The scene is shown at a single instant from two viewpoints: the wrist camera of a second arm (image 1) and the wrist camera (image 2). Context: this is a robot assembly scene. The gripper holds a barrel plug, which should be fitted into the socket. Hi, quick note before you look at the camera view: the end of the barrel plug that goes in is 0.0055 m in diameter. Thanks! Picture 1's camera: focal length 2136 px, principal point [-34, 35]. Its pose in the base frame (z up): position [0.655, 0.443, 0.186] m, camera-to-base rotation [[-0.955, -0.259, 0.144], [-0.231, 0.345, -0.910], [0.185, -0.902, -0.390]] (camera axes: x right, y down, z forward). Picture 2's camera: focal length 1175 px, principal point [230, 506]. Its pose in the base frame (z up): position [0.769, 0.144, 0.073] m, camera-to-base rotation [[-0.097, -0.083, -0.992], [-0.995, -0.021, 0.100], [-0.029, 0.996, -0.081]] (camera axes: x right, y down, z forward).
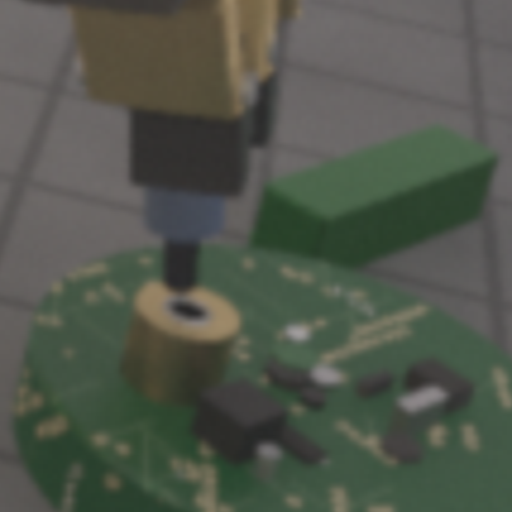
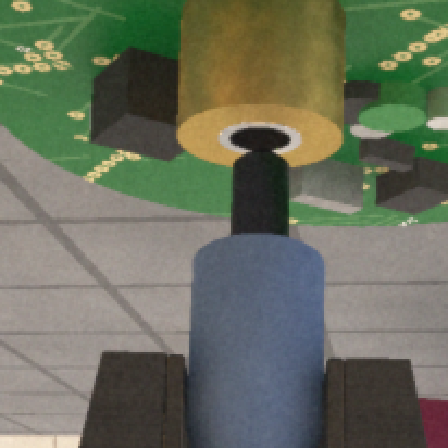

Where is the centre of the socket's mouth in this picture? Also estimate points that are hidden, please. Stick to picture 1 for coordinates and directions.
[187, 310]

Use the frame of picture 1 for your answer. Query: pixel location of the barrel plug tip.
[179, 289]

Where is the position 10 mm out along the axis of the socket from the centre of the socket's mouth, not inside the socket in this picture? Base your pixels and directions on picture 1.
[202, 254]

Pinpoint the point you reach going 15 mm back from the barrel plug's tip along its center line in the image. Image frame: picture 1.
[184, 199]

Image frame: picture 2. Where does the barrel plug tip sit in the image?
[261, 160]

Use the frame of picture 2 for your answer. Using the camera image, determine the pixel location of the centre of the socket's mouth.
[259, 139]

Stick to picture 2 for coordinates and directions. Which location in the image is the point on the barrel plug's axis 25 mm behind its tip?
[254, 408]

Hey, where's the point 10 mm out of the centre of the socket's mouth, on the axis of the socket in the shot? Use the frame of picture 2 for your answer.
[257, 240]

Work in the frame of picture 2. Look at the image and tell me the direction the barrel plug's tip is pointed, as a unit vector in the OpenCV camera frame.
[0.03, -0.96, 0.27]

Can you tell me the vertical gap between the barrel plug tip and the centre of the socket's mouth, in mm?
2.9 mm

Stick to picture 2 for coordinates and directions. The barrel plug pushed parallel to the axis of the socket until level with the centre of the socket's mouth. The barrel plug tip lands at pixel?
[262, 130]

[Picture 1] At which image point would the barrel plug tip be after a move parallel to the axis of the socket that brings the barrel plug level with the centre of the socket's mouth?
[175, 306]

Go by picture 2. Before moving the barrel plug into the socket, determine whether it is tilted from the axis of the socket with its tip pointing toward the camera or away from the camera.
Away

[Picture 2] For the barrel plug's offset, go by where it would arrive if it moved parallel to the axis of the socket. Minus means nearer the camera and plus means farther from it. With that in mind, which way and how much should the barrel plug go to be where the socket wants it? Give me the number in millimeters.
+2.0 mm

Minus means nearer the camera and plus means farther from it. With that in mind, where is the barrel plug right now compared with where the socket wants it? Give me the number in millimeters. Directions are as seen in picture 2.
-2.0 mm

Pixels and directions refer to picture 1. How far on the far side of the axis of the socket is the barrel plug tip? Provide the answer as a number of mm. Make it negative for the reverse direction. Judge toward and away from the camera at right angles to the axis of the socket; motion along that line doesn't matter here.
0.4
